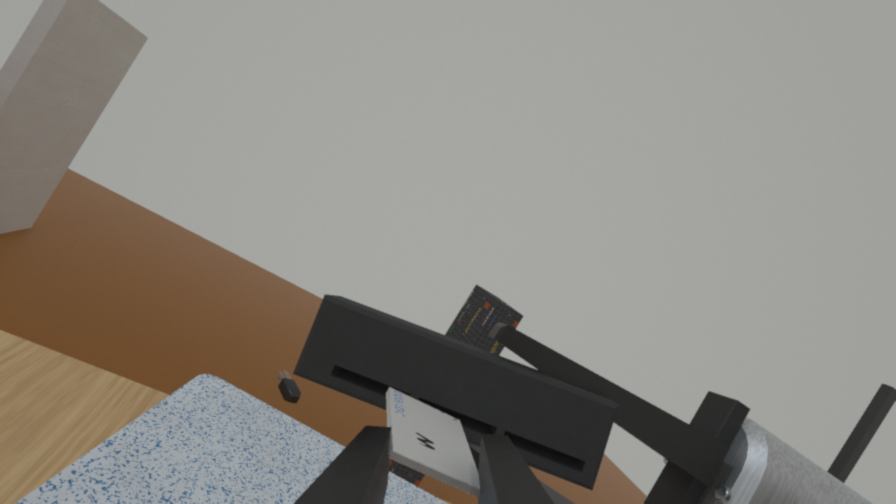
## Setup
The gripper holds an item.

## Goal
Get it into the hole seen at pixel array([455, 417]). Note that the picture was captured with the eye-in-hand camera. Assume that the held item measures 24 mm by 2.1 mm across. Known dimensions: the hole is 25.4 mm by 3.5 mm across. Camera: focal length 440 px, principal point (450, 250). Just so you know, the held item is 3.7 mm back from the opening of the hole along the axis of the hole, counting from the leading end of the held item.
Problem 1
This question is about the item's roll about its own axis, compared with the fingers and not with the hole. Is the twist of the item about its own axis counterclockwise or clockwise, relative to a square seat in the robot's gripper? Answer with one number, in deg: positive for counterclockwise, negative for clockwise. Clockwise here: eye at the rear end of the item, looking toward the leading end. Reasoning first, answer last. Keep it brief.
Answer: Across its leading end, its midline runs from (387, 389) to (457, 423)
Square in the fingers, that would run from (382, 407) to (463, 406)
So it's rolled about 26° clockwise
Final answer: -26
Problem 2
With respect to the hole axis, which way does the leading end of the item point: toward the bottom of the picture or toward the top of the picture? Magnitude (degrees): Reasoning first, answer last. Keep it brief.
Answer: Leading end at (423, 406)
30 mm back along its center line: (436, 469)
If it were straight, that would be at (413, 435)
The difference has a component of 36.2 px toward the bottom of the picture
At about 4.59 px/mm, that's 36.2 / 4.59 = 7.9 mm
Its rear end leans asin(7.9 / 30) = 15° that way, so its leading end points toward the top of the picture
Final answer: Up, 15°
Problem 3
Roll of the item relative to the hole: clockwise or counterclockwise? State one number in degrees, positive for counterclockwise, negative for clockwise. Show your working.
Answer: Across its leading end, its midline runs from (387, 389) to (457, 423)
Matched to the hole, that would run from (385, 395) to (460, 417)
So it's rolled about 9° clockwise
Final answer: -9
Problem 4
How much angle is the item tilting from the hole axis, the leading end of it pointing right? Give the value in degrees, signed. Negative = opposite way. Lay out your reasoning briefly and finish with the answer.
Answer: Leading end at (423, 406)
30 mm back along its center line: (436, 469)
If it were straight, that would be at (413, 435)
The difference has a component of 22.8 px right
At about 4.36 px/mm, that's 22.8 / 4.36 = 5.2 mm
Its rear end leans asin(5.2 / 30) = 10° that way, so its leading end points left
Final answer: -10
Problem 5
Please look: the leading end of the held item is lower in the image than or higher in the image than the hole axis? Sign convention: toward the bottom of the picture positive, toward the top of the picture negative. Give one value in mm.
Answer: -4.0
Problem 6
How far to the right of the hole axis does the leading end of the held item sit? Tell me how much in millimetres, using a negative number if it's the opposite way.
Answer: -9.6
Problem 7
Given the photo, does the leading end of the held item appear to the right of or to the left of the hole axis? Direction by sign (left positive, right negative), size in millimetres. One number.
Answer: 9.6
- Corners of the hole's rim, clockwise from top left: (418, 397), (497, 427), (493, 438), (414, 408)
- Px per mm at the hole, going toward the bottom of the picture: 3.4
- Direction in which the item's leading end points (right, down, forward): [-0.16, -0.14, 0.98]
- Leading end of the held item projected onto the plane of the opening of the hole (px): (424, 404)
